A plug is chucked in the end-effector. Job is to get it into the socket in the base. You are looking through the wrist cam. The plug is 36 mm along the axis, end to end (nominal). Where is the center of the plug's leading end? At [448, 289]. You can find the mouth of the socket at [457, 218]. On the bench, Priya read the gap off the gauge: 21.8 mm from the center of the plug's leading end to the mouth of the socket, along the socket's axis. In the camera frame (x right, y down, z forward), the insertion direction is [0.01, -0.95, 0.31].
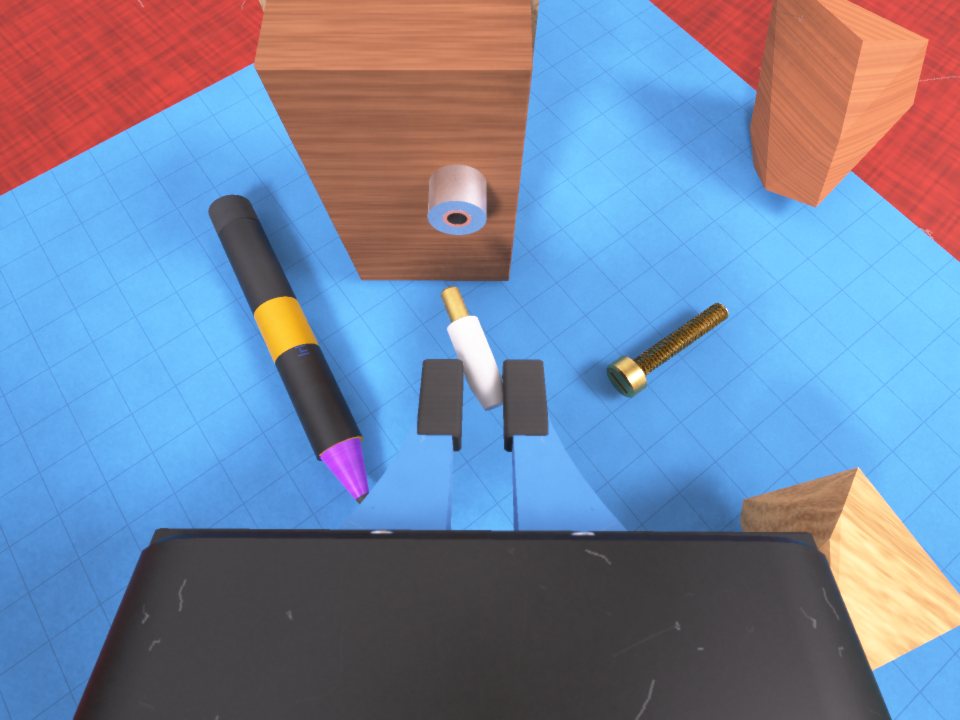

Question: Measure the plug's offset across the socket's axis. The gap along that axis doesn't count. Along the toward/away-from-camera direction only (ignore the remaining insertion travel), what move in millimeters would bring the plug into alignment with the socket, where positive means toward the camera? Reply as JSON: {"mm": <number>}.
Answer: {"mm": 2}
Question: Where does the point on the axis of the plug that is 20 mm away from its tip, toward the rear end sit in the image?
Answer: [474, 353]
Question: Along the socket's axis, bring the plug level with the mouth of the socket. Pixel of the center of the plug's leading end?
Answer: [450, 222]
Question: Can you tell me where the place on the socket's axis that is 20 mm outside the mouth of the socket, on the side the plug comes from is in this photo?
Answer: [455, 280]
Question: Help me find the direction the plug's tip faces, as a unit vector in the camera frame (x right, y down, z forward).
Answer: [-0.36, -0.89, 0.27]
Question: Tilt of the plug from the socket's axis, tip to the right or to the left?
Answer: left
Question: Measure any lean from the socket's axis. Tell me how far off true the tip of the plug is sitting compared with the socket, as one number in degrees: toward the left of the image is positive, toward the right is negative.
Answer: 21°
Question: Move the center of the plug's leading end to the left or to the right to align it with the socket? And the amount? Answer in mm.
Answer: 2 mm right
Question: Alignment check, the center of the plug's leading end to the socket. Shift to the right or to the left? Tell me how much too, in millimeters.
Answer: 2 mm right
